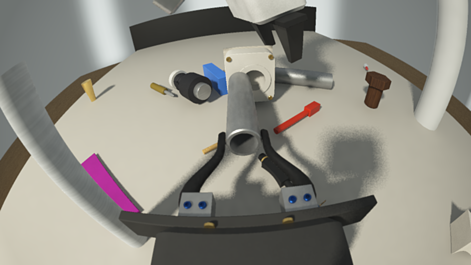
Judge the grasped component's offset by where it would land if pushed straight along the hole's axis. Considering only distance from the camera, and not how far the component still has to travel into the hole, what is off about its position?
It is too close to the camera
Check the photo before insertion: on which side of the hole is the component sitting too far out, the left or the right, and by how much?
The left, 17.9 mm
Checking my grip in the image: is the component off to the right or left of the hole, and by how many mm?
Left, 17.9 mm
